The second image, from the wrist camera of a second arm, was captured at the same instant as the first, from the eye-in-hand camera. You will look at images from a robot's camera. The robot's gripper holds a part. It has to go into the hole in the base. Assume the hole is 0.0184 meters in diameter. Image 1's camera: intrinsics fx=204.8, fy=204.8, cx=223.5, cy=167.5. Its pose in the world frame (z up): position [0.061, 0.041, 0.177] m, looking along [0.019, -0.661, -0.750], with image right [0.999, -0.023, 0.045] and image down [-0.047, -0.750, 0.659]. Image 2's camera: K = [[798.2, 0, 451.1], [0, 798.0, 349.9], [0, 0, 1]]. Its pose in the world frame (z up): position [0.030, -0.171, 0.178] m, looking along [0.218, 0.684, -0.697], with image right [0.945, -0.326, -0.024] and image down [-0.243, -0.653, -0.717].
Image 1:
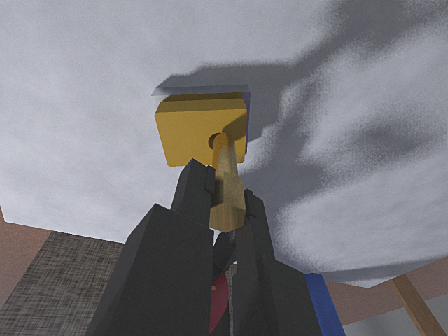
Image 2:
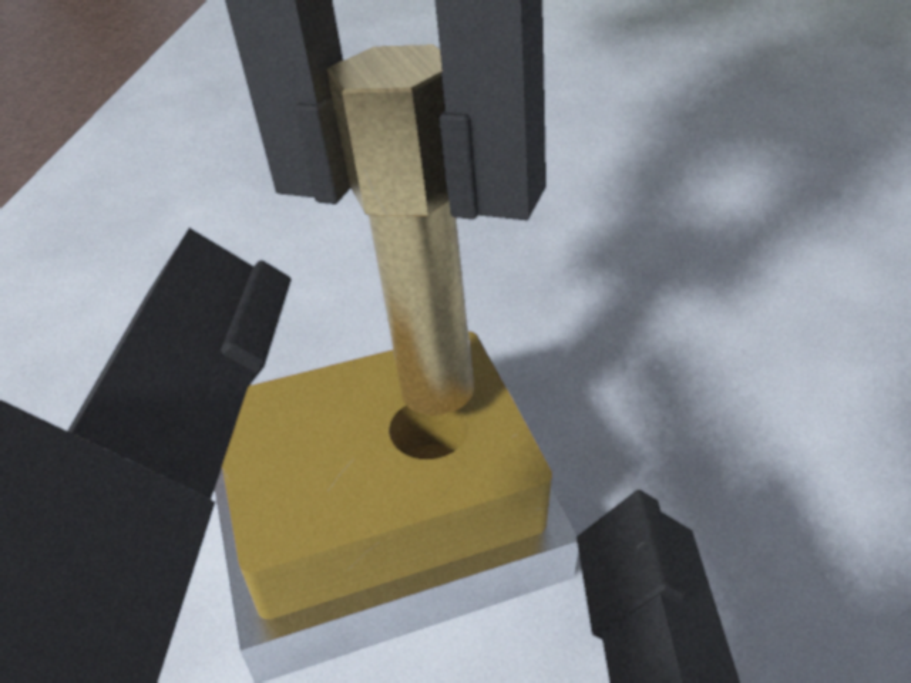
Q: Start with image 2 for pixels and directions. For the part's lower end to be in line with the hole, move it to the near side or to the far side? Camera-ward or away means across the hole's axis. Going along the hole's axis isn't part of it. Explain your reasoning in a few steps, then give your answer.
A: Image 2: tip at (437, 389), hole at (428, 428)
Image 1: tip at (224, 142), hole at (219, 142)
Let g be the gap along the axis, d the offset away from image 2's camera, and s the offset to the right in image 2
s ≈ 2.7 mm
In image 2 it looks 8.8 mm out along the axis: 0.65 g + 0.76 d - 0.01 s = 8.8
In image 1 it looks 0.3 mm out along the axis: 0.56 g - 0.8 d + 0.22 s = 0.3
Solving: g = 7.2 mm, d = 5.4 mm
Final answer: Near side
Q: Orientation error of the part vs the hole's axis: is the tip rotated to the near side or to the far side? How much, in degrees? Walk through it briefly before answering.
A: If it were straight, the part would be seen about 43° from end-on
It's seen about 48° from end-on
Its back end leans 48 - 43 = 5° to the far side, so its tip points to the near side
Final answer: 5 degrees to the near side
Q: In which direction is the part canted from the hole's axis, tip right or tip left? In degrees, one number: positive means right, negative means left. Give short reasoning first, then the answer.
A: Tip at (437, 389)
50 mm back along its center line: (409, 197)
If it were straight, that would be at (427, 206)
The difference has a component of 17.4 px left
At about 5.3 px/mm, that's 17.4 / 5.3 = 3.3 mm
Its back end leans asin(3.3 / 50) = 4° that way, so its tip points right
Final answer: 4
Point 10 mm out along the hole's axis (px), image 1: (219, 149)
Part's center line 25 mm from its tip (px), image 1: (224, 160)
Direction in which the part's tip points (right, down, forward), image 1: [0.00, -0.59, 0.81]
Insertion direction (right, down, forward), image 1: [-0.05, -0.66, 0.75]
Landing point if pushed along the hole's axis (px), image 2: (438, 410)
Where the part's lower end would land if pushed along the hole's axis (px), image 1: (224, 137)
